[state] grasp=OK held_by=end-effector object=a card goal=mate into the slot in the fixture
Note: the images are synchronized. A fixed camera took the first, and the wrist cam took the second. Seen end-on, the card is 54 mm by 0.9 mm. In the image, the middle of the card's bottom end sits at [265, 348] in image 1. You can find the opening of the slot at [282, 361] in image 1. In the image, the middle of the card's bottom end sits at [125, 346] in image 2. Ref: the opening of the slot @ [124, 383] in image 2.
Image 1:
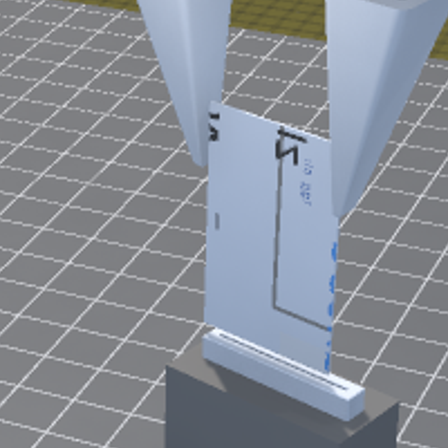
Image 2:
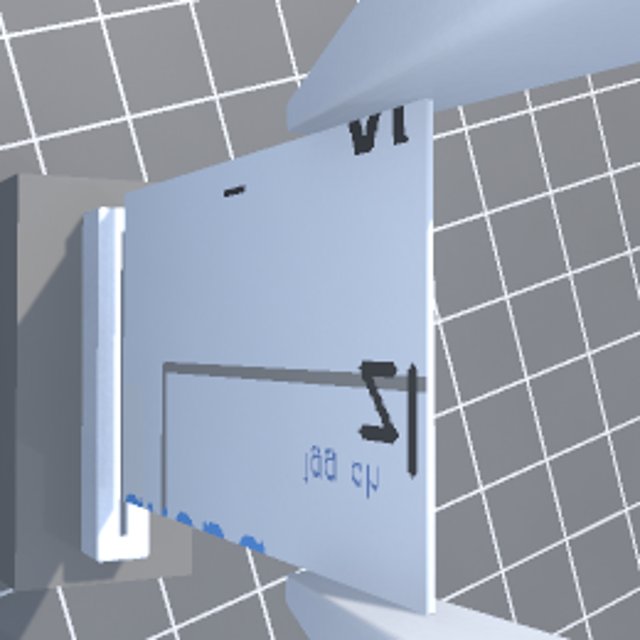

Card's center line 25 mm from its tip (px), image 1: [268, 285]
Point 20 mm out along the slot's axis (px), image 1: [284, 311]
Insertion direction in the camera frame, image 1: [0.03, 0.86, 0.51]
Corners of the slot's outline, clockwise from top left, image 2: [121, 237], [128, 237], [127, 530], [120, 531]
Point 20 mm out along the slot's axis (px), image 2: [168, 389]
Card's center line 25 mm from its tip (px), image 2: [185, 348]
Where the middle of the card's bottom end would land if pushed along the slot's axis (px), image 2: [119, 346]
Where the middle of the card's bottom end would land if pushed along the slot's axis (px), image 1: [264, 355]

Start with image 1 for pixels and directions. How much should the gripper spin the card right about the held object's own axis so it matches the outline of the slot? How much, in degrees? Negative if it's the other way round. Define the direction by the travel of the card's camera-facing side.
0

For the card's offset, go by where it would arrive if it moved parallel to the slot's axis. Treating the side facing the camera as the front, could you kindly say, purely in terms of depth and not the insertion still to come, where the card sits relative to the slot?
Behind it

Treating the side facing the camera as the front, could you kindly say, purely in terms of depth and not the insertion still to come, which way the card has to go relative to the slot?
Toward the front

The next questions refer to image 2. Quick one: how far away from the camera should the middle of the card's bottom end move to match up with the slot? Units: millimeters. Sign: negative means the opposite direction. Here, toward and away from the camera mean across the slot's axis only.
1.6

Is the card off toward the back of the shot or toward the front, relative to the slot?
Toward the front
